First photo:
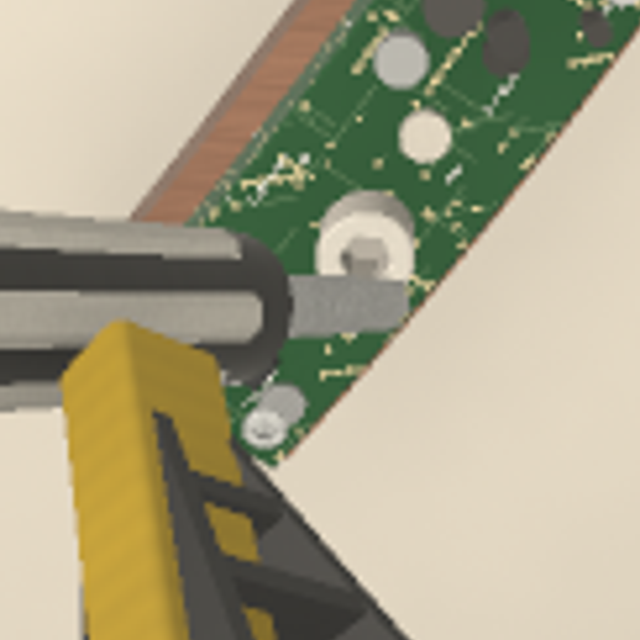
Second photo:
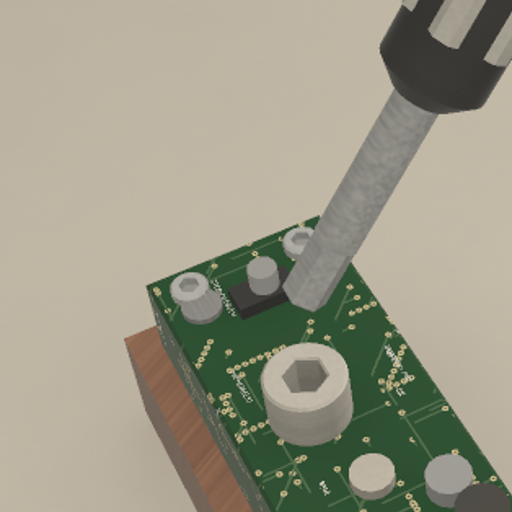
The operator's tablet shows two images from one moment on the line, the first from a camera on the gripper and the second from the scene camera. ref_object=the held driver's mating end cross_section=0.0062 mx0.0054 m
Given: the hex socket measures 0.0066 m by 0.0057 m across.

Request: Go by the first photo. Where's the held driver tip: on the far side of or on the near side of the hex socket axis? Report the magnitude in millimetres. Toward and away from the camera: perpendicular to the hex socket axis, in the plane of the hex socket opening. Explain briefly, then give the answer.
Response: The first photo: tip at (387, 302), hex socket at (366, 260)
The second photo: tip at (302, 297), hex socket at (304, 375)
Let g be the gap along the axis, d the offset away from the first photo's camera, and s the offset to the right in the first photo
s ≈ 2.7 mm
In the first photo it looks 4.7 mm out along the axis: 0.39 g + 0.92 d - 0.02 s = 4.7
In the second photo it looks 9.9 mm out along the axis: 0.63 g + 0.46 d - 0.63 s = 9.9
Solving: g = 21.2 mm, d = -3.8 mm
So: 3.8 mm to the near side

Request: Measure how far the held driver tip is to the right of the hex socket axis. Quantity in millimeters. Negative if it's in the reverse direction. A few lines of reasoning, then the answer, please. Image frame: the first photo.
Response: Tip at (387, 302), hex socket at (366, 260)
Gap along the axis ≈ 21.4 mm
Pushed straight in, it lands at (388, 231)
Its miss has a component of 21.5 px right
Scale that way ≈ 8.0 px/mm
Offset = 21.5 / 8.0 = 2.7 mm
So: 2.7

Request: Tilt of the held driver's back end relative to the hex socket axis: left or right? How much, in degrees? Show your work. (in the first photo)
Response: Tip at (387, 302)
50 mm back along its center line: (143, 309)
If it were straight, that would be at (378, 548)
The difference has a component of 250.5 px left
At about 12.08 px/mm, that's 250.5 / 12.08 = 20.7 mm
Its back end leans asin(20.7 / 50) = 24° that way, so its tip points right
So: 24 degrees left

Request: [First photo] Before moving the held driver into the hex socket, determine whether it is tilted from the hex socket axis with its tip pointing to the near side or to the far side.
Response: Far side
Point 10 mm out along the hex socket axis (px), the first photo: (364, 292)
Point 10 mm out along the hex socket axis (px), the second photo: (296, 329)
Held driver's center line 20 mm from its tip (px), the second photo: (371, 179)
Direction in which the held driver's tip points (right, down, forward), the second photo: [-0.47, 0.74, 0.47]
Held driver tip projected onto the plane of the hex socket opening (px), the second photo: (319, 397)
